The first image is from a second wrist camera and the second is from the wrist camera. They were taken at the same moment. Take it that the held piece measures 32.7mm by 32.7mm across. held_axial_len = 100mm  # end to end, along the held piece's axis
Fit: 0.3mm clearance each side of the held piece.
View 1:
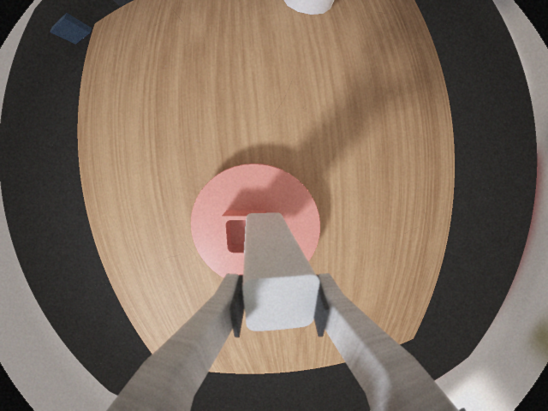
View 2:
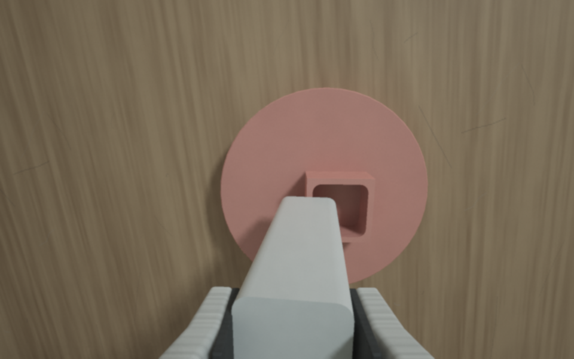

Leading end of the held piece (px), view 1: x=264, y=230
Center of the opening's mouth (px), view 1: x=243, y=237
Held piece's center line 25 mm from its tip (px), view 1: x=266, y=241
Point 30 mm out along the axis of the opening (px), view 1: x=239, y=251
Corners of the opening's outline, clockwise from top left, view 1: x=225, y=219, x=261, y=220, x=262, y=253, x=227, y=252
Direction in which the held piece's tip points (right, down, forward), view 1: [-0.12, -0.23, 0.97]
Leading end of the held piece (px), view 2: x=307, y=223
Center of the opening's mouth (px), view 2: x=339, y=211
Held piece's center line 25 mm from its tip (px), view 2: x=305, y=240
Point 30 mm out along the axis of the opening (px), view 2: x=348, y=230
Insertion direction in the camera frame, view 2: [0.02, -0.22, 0.98]
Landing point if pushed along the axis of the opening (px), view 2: x=307, y=222
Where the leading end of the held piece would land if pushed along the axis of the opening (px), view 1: x=264, y=229

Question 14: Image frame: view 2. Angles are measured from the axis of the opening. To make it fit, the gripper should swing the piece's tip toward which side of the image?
Left

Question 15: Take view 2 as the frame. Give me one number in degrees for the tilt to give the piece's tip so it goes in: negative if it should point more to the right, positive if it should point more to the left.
+5°

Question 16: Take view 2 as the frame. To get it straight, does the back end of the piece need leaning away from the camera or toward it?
Away from the camera

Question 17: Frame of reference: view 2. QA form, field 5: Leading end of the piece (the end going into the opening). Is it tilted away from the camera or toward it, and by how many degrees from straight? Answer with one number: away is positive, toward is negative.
2°

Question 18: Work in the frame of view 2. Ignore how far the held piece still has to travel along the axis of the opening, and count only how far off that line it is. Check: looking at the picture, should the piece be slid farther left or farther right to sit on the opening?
Farther right

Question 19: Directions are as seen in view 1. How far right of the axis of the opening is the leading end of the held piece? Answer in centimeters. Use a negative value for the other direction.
1.73

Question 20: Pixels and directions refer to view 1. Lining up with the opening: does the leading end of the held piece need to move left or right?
Left
